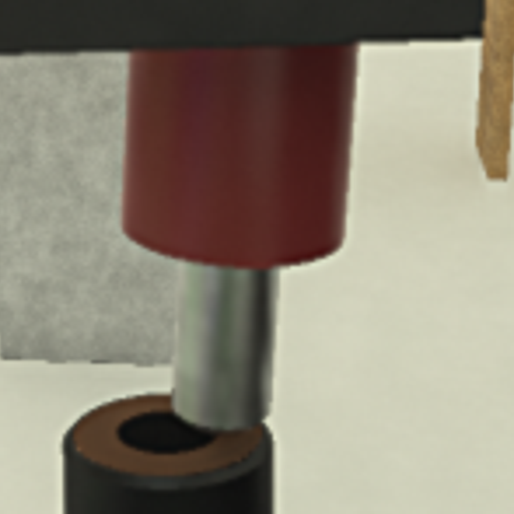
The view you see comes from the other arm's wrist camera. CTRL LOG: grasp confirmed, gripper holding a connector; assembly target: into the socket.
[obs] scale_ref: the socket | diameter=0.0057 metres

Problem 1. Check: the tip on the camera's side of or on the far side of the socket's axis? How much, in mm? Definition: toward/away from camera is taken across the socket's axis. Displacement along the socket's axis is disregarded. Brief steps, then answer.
Tip at x=220, y=418, socket at x=167, y=432
Gap along the axis ≈ 1.0 mm
Pushed straight in, it lands at x=220, y=436
Its miss has a component of 5.2 px towards the camera
Scale that way ≈ 7.81 px/mm
Offset = 5.2 / 7.81 = 0.7 mm
So: 0.7 mm to the camera's side
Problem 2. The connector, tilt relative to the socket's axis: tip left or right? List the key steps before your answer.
Tip at x=220, y=418
20 mm back along its center line: x=242, y=63
If it were straight, that would be at x=216, y=58
The difference has a component of 25.2 px right
At about 18.84 px/mm, that's 25.2 / 18.84 = 1.3 mm
Its tail end leans asin(1.3 / 20) = 4° that way, so its tip points left
So: Left
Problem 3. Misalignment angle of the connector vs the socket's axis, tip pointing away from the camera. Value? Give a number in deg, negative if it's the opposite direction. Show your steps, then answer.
If it were straight, the connector would be seen about 67° from end-on
It's seen about 63° from end-on
Its tail end leans 67 - 63 = 4° towards the camera, so its tip points away from the camera
So: 4
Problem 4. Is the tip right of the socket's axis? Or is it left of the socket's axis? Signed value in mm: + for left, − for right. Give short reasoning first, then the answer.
Tip at x=220, y=418, socket at x=167, y=432
Gap along the axis ≈ 1.0 mm
Pushed straight in, it lands at x=220, y=436
Its miss has a component of 53.0 px right
Scale that way ≈ 18.07 px/mm
Offset = 53.0 / 18.07 = 2.9 mm
So: -2.9
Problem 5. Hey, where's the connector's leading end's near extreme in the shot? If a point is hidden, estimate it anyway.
x=221, y=435
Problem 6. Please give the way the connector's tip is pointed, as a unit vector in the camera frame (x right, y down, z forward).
[-0.05, 0.99, 0.16]
